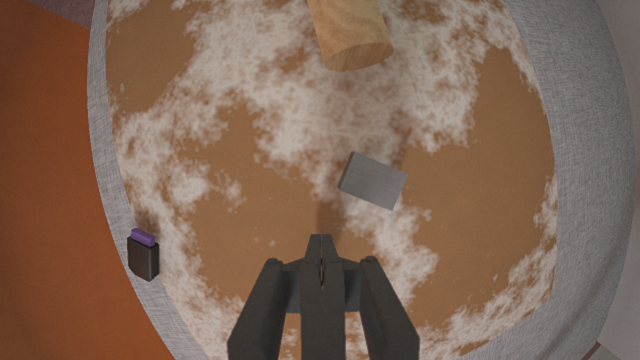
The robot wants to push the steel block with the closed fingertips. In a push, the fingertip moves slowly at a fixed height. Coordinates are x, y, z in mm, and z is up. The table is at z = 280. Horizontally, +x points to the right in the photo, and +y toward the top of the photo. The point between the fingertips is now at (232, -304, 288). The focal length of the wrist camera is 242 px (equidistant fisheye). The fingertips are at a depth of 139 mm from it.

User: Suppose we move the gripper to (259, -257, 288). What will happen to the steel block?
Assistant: It slides, and turns clockwise by about 60° (seen from above).

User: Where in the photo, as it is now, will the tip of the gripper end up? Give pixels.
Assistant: (368, 171)

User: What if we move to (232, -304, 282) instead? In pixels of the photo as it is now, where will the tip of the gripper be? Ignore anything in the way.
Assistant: (321, 247)

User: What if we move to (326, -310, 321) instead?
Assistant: (487, 270)

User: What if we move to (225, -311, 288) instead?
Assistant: (309, 261)

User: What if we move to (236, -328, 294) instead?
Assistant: (327, 290)

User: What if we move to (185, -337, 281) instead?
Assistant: (250, 289)
